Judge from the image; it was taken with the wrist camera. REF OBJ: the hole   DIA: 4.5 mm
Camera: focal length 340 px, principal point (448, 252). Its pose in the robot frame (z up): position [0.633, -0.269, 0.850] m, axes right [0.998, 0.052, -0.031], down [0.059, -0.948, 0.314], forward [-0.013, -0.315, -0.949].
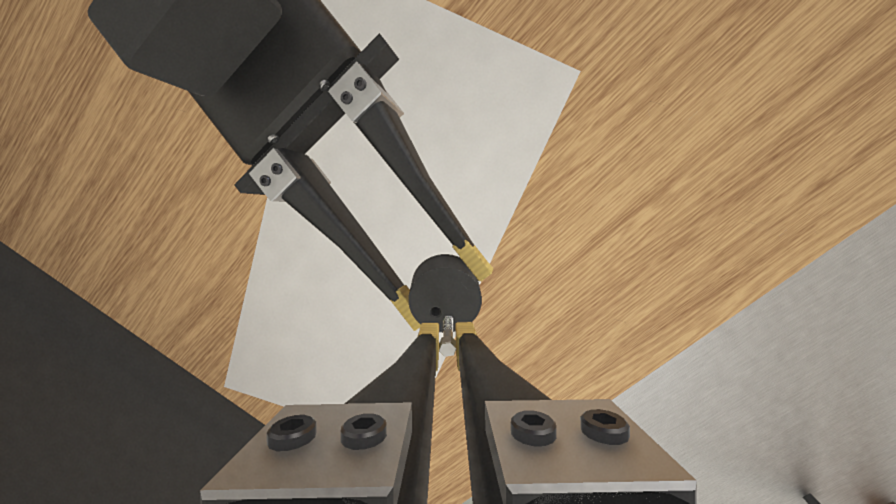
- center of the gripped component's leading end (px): (448, 319)
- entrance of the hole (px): (435, 312)
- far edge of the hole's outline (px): (435, 316)
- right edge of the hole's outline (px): (440, 312)
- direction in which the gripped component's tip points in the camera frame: [0.02, -0.35, 0.94]
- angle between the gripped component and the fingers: 19°
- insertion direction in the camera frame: [-0.01, -0.35, 0.94]
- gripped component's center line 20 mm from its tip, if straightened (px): (449, 348)
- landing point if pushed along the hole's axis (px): (448, 314)
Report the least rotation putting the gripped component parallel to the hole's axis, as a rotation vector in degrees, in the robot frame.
[0, 2, 0]
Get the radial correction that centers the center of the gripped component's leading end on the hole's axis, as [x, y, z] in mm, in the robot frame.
[-5.5, 0.7, 0.3]
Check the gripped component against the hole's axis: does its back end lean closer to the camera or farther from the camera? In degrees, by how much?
0°
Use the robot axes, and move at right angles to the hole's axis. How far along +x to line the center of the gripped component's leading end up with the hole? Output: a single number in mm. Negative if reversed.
-5.5
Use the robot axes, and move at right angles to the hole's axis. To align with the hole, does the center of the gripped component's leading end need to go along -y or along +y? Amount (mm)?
+y, 0.7 mm
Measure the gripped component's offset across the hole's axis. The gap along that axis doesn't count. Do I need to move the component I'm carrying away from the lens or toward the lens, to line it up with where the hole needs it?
I need to move it toward the lens.
